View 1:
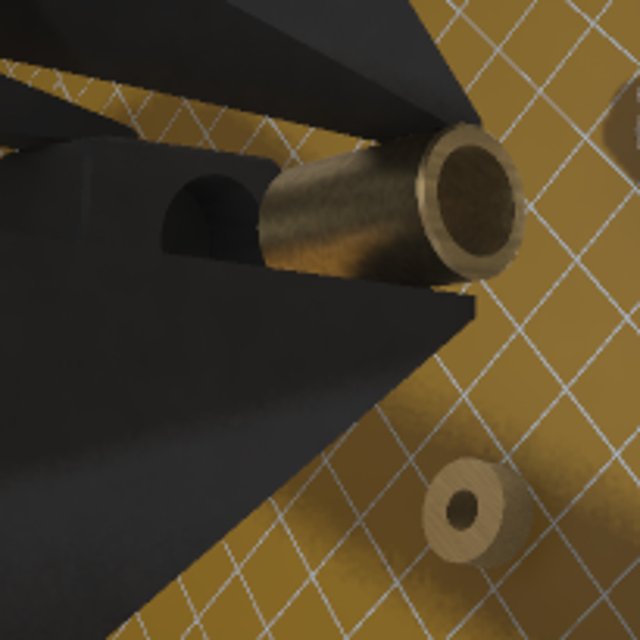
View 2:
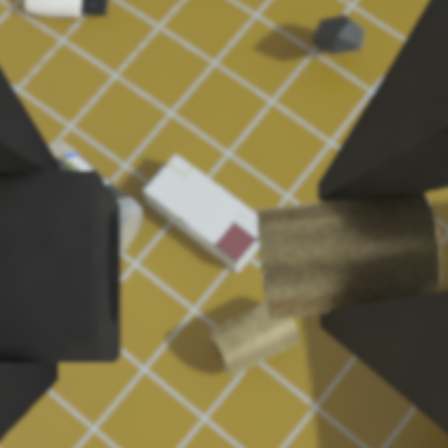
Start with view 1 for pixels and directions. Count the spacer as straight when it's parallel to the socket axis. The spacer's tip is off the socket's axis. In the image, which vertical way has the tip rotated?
Down
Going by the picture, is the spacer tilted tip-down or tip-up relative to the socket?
tip-down
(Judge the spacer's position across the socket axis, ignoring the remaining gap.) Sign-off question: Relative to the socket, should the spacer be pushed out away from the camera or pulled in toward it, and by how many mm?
Out away from the camera, 3.4 mm
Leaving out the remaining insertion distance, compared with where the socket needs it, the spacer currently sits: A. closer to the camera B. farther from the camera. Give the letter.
A
